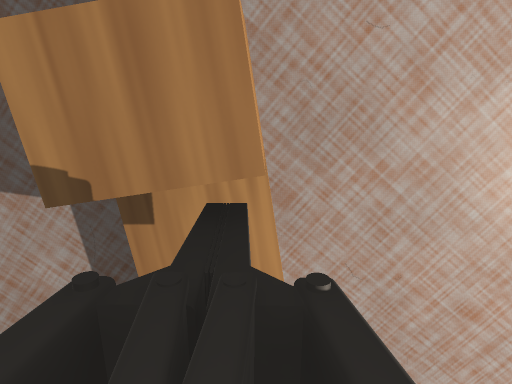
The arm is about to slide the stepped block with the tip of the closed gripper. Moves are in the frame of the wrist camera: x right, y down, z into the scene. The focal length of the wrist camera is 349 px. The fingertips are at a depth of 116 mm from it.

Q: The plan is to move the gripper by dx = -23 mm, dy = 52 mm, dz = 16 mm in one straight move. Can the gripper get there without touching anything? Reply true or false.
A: true

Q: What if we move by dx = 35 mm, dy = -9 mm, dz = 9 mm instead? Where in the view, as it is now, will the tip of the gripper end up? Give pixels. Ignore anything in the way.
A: (326, 206)
